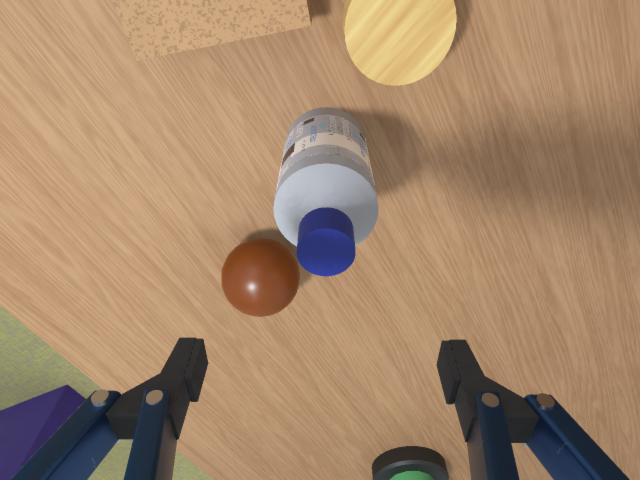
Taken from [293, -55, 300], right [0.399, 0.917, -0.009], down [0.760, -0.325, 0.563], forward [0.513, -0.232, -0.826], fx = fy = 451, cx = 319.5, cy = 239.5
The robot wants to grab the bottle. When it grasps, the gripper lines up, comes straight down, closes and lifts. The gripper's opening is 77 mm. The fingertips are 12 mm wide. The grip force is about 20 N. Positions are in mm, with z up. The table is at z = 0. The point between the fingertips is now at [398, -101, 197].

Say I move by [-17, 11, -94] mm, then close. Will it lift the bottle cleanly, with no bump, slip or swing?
No

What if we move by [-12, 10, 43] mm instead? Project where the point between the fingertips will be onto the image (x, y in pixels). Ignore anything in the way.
[339, 448]

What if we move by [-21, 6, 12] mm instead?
[311, 333]

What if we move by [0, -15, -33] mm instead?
[289, 297]

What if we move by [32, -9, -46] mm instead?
[332, 324]
